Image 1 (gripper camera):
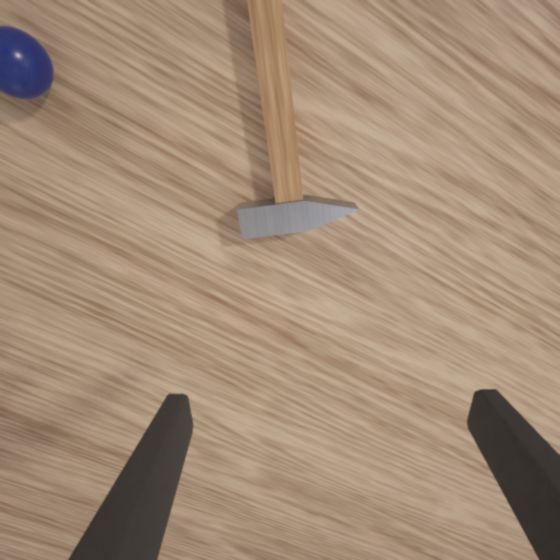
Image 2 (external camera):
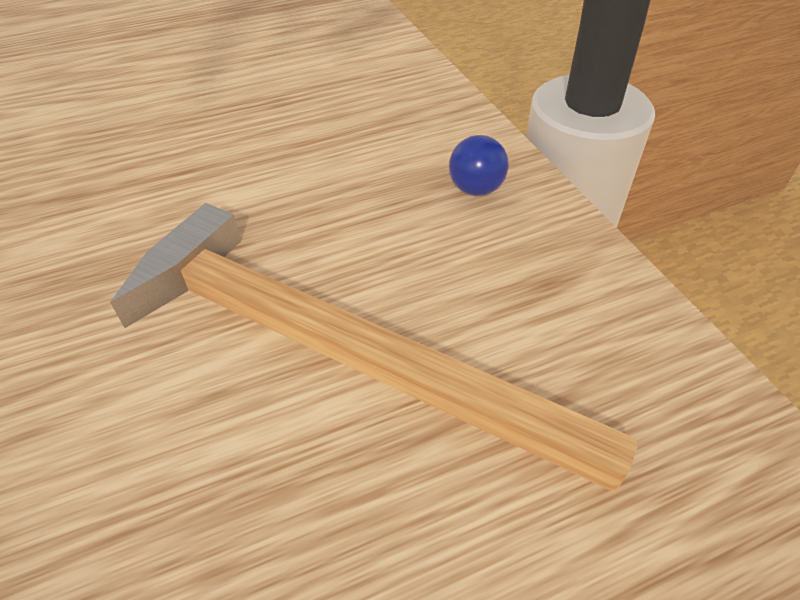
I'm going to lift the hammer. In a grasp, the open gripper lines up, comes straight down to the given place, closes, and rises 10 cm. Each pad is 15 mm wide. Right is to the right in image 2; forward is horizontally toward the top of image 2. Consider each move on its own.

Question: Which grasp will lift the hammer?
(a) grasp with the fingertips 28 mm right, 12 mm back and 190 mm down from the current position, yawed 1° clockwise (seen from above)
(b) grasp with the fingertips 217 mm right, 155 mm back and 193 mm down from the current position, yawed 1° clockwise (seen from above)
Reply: (a)

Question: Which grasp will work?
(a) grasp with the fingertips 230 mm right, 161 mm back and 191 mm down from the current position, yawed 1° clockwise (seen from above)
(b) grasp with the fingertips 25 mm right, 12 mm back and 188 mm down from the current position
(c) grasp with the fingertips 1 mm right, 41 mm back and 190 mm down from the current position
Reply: (b)

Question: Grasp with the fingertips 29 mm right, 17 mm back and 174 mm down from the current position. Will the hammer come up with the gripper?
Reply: No

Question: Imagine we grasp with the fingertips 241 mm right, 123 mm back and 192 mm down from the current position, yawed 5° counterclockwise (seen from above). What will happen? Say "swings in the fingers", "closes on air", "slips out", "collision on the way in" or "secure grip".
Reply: swings in the fingers
